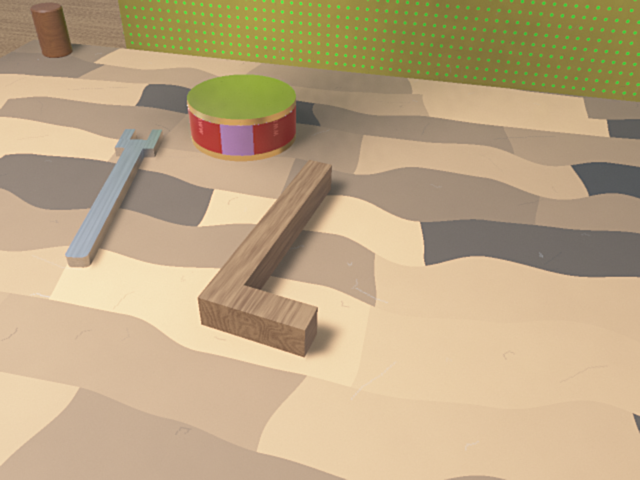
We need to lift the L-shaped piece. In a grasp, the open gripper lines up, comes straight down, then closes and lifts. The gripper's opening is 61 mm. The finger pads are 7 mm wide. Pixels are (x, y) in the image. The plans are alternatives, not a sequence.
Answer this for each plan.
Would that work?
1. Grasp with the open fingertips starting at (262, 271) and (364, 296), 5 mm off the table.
No.
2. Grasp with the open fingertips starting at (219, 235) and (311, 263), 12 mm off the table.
Yes.
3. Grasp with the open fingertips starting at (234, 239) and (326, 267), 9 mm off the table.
Yes.
